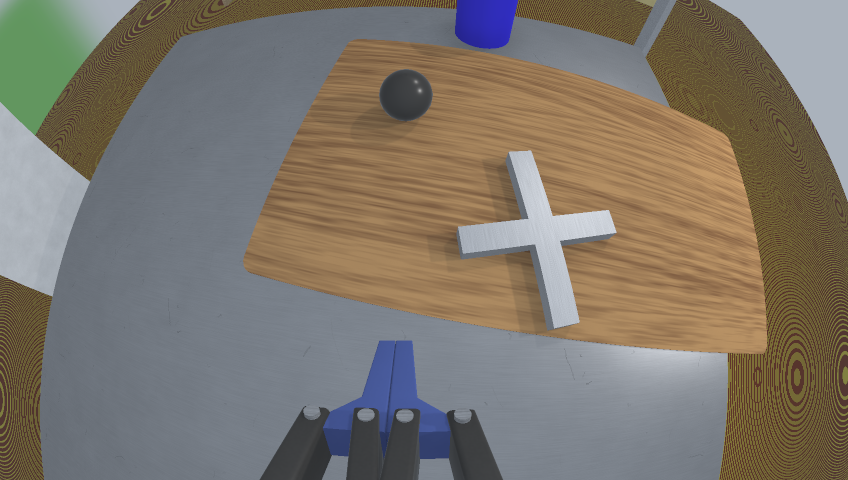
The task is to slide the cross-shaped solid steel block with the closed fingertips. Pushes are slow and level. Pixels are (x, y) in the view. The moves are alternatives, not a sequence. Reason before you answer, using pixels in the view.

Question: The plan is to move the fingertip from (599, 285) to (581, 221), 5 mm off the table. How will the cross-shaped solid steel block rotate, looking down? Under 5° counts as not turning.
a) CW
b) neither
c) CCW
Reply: Center of mass: (541, 233)
Looking along the push, its line passes 45 mm right of the center of mass.
Pushing on the right turns it counterclockwise.
Answer: c

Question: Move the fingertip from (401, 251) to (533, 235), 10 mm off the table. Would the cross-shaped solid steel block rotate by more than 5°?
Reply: Center of mass: (541, 233)
Looking along the push, its line passes 2 mm right of the center of mass.
That leaves almost no lever to turn it.
Answer: No.

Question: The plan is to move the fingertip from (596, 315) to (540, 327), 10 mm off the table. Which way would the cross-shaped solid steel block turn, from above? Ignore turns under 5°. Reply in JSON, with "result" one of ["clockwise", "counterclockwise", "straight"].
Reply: Center of mass: (541, 233)
Looking along the push, its line passes 78 mm left of the center of mass.
Pushing on the left turns it clockwise.
Answer: {"result": "clockwise"}

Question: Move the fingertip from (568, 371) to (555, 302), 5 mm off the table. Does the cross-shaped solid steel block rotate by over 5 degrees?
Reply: Center of mass: (541, 233)
Looking along the push, its line passes 1 mm left of the center of mass.
That leaves almost no lever to turn it.
Answer: No.

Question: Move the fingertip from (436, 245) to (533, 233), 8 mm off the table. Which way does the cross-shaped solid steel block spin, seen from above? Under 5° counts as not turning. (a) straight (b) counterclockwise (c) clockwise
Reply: Center of mass: (541, 233)
The line of the push goes through the center of mass.
That leaves almost no lever to turn it.
Answer: a

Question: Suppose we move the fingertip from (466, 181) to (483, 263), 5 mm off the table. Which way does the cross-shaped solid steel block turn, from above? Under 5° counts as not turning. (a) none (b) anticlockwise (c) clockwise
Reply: Center of mass: (541, 233)
Looking along the push, its line passes 56 mm right of the center of mass.
Pushing on the right turns it counterclockwise.
Answer: b
